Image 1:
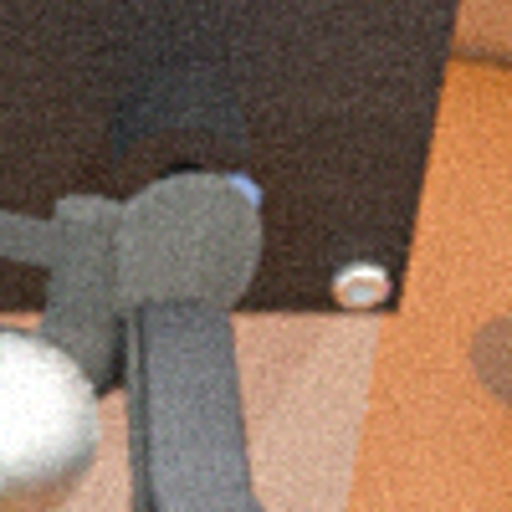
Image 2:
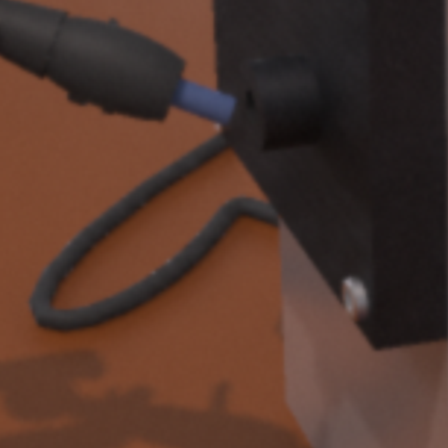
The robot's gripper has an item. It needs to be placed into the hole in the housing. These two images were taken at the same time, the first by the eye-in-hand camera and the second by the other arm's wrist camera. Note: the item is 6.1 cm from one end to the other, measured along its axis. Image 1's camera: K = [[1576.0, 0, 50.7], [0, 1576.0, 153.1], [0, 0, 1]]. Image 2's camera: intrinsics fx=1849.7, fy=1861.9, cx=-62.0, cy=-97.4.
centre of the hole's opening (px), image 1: (183, 181)
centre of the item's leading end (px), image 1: (237, 197)
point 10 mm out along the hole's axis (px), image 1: (189, 247)
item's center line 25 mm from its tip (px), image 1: (152, 281)
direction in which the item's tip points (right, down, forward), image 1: [0.39, -0.26, 0.88]
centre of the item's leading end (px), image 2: (231, 113)
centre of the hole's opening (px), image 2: (250, 106)
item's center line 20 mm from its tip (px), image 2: (107, 65)
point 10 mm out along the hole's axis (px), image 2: (187, 115)
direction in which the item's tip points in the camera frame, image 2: [0.92, 0.34, -0.18]
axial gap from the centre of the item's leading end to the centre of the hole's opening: 4.5 mm
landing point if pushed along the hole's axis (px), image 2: (260, 109)
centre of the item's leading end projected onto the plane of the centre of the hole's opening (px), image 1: (233, 168)
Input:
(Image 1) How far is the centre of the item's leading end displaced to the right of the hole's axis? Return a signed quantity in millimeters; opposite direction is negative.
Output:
5.2
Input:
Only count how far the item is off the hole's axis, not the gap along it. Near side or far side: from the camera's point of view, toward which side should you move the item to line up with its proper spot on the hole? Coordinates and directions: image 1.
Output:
Far side
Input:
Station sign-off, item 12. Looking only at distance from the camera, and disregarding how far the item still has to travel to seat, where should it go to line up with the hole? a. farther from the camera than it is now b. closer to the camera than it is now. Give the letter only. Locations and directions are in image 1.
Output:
a
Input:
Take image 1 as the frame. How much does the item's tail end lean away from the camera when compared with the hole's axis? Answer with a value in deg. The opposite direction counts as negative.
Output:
-25.7
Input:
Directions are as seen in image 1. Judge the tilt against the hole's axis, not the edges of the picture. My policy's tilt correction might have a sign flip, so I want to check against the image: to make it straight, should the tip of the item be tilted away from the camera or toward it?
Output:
The tip should be tilted toward the camera.
